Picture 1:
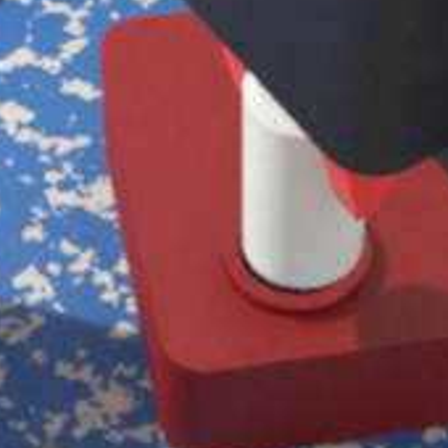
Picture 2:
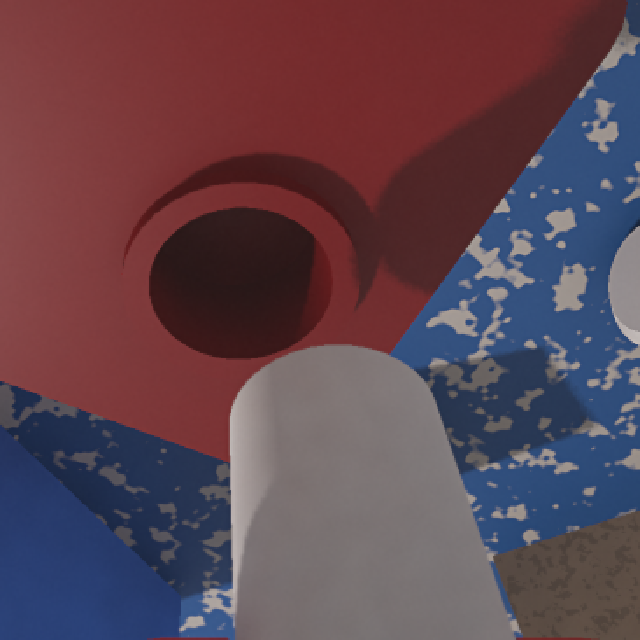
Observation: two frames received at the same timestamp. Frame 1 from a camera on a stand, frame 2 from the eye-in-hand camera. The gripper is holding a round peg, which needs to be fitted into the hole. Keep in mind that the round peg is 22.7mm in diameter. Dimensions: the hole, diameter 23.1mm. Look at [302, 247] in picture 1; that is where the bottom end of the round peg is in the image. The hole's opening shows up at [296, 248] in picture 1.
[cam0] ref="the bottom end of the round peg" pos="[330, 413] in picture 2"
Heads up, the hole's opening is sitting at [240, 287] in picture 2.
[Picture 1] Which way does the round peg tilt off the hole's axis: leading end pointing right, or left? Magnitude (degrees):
1° right

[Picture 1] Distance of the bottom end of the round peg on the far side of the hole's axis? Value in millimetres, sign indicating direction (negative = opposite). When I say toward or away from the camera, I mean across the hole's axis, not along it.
-11.3

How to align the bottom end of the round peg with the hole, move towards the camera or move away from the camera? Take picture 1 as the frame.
Away

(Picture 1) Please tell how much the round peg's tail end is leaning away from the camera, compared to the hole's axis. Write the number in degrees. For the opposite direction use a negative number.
+1
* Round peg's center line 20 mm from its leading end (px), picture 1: [305, 179]
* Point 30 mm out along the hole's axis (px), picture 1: [303, 150]
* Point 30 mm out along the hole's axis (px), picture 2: [259, 477]
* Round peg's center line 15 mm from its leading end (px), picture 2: [350, 528]
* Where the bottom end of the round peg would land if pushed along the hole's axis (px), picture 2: [312, 328]
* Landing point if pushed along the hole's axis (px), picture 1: [299, 293]

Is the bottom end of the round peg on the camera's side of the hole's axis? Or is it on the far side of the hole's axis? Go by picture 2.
Far side

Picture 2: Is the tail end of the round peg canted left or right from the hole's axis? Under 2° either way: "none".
none

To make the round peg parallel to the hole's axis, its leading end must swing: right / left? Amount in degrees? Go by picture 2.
2° left
